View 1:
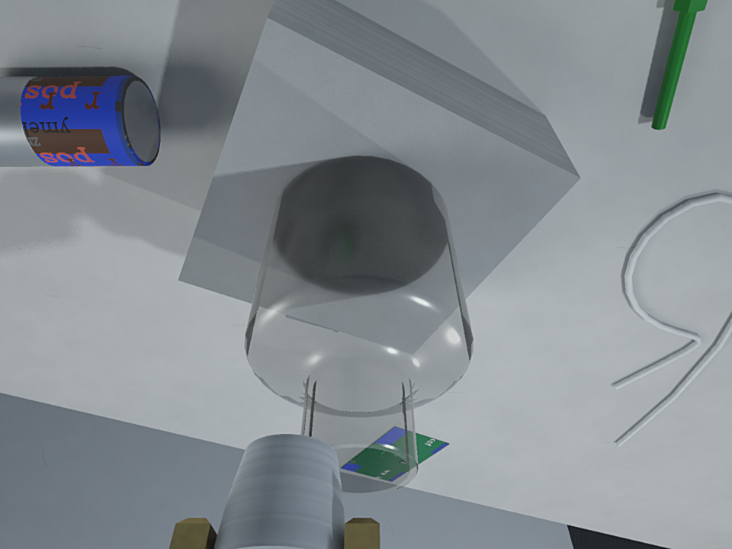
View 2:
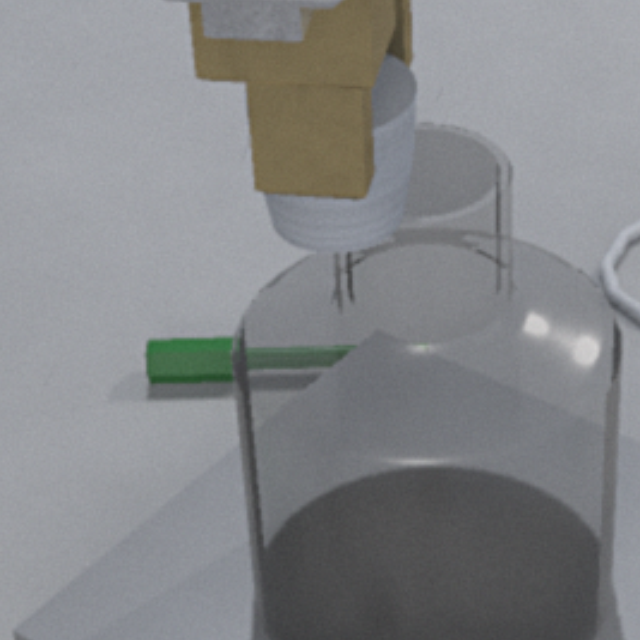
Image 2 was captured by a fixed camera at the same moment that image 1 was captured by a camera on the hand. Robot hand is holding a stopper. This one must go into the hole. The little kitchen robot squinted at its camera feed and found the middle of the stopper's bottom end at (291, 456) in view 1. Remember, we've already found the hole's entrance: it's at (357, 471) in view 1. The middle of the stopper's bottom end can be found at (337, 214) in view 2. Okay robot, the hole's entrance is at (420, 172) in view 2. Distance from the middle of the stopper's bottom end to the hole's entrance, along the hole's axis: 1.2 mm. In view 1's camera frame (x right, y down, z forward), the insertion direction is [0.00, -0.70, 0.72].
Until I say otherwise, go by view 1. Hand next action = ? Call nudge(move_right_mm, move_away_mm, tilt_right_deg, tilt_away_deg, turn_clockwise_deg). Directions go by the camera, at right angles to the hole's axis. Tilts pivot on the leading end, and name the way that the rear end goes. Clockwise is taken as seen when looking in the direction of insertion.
nudge(16.1, 9.5, 0, 0, 0)
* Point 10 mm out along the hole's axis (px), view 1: (357, 513)
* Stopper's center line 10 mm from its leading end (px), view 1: (286, 500)
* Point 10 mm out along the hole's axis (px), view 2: (419, 120)
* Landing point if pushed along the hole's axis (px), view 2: (337, 220)
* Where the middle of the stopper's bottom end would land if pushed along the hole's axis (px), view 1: (292, 451)
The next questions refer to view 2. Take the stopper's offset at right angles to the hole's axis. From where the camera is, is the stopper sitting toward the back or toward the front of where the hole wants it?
front
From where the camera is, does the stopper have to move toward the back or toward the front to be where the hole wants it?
back
